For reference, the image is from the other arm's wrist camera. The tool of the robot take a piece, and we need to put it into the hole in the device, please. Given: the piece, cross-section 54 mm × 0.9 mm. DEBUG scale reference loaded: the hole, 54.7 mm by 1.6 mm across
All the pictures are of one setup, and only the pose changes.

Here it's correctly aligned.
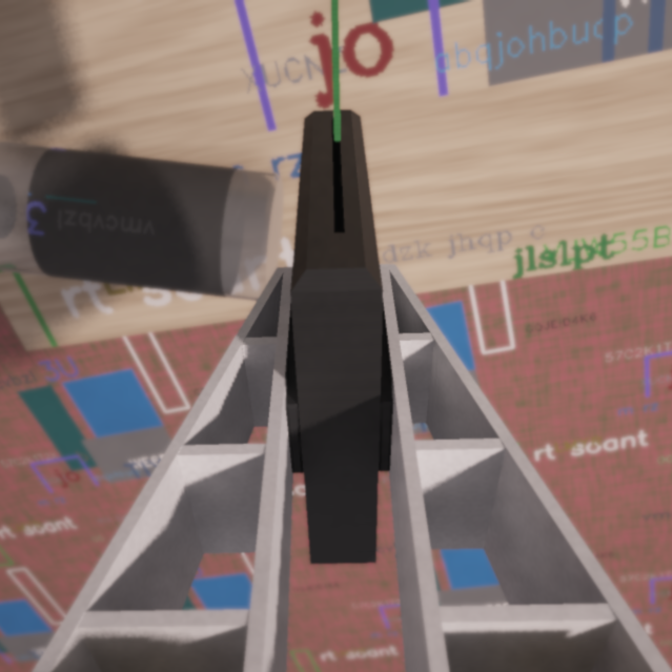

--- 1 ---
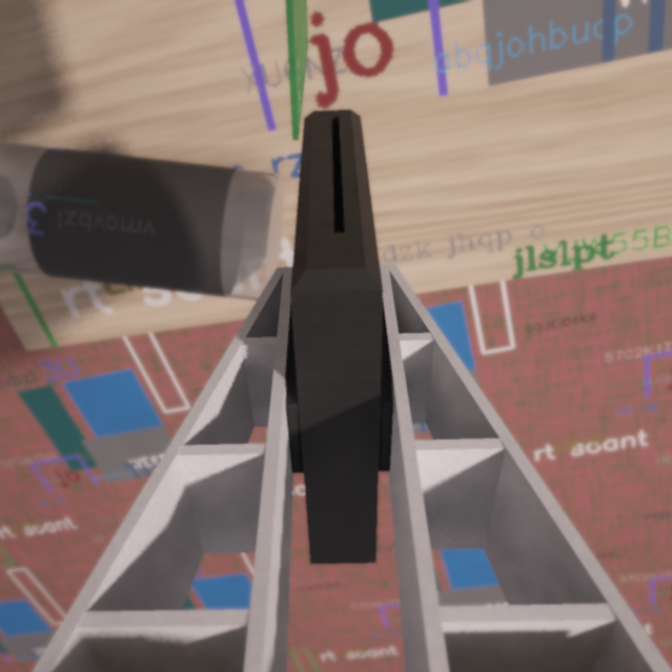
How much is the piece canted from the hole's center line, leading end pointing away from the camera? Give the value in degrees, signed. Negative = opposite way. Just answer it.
0
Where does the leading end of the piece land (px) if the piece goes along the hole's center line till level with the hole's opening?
(306,165)
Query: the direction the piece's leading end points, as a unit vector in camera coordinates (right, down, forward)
[0.03, 0.78, 0.62]

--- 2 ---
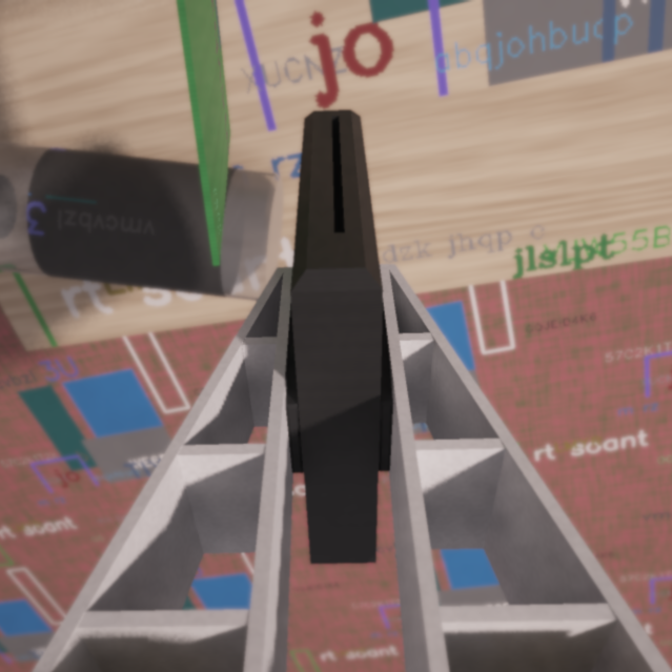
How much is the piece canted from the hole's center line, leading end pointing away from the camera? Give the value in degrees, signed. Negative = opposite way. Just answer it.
0
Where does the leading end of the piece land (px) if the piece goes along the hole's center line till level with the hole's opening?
(224,192)
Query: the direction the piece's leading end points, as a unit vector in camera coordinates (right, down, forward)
[0.03, 0.78, 0.62]

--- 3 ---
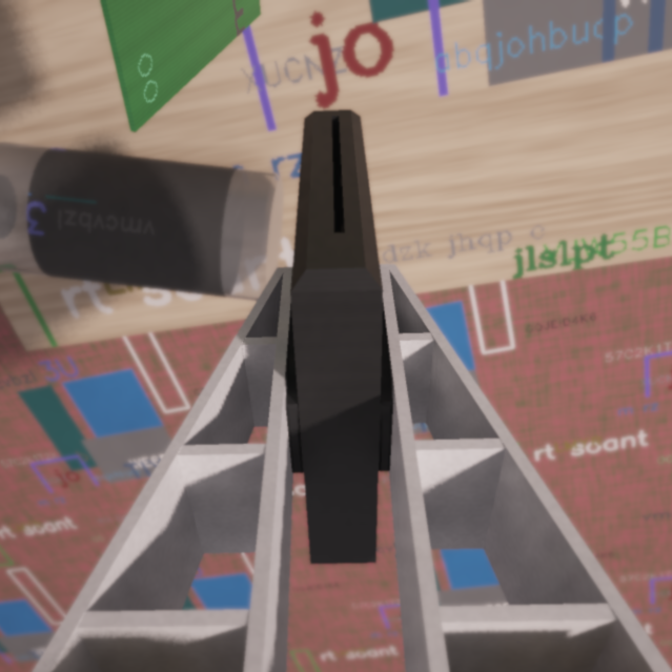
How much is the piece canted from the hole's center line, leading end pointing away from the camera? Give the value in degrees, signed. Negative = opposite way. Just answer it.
5
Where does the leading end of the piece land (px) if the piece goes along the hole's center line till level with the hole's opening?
(219,164)
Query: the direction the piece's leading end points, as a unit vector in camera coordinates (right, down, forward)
[0.04, 0.72, 0.69]
